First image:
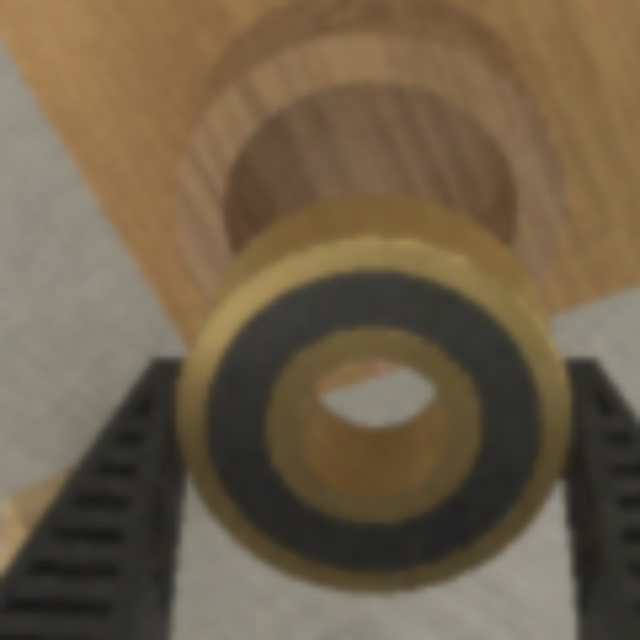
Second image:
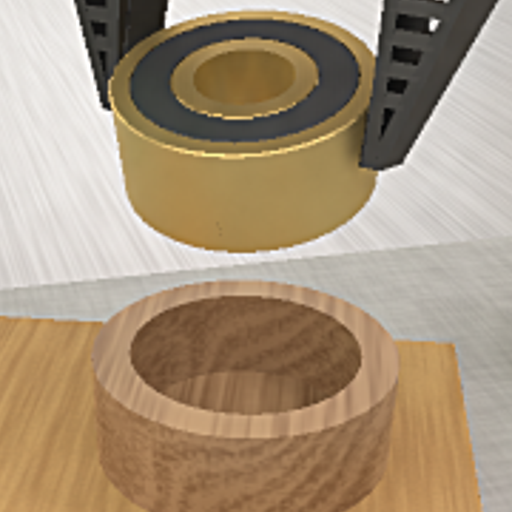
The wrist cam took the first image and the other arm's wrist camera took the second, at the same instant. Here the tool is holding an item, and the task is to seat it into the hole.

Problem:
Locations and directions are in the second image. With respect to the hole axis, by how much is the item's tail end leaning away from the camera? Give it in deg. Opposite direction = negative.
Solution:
-14
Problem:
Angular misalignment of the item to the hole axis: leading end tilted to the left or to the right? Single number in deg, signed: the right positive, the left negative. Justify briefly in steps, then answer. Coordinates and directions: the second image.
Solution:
Leading end at x=250, y=171
10 mm back along its center line: x=247, y=118
If it were straight, that would be at x=252, y=110
The difference has a component of 5.1 px to the left
At about 6.41 px/mm, that's 5.1 / 6.41 = 0.8 mm
Its tail end leans asin(0.8 / 10) = 5° that way, so its leading end points to the right
So: 5
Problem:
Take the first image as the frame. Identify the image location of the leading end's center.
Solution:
x=376, y=365
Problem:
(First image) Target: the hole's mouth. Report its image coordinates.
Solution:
x=370, y=216
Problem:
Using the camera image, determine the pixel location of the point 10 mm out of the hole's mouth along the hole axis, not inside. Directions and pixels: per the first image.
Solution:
x=372, y=255
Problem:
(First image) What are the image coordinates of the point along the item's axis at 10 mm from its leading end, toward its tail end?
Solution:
x=374, y=401
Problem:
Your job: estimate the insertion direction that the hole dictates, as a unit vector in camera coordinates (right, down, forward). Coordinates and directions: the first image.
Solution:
[-0.02, -0.55, 0.83]
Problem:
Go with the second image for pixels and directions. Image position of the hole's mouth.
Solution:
x=246, y=349
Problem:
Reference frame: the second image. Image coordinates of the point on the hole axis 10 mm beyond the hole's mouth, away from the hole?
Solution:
x=247, y=300
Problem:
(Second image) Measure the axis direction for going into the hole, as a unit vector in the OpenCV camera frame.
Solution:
[-0.03, 0.85, 0.53]
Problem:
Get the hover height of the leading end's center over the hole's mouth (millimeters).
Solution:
33.6 mm
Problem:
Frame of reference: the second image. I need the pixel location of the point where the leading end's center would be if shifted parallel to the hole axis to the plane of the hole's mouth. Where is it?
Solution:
x=246, y=349
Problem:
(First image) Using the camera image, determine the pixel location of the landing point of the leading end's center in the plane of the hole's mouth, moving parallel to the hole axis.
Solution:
x=370, y=216
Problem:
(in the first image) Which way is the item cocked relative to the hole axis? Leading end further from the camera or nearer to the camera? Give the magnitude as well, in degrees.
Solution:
Further, 15°
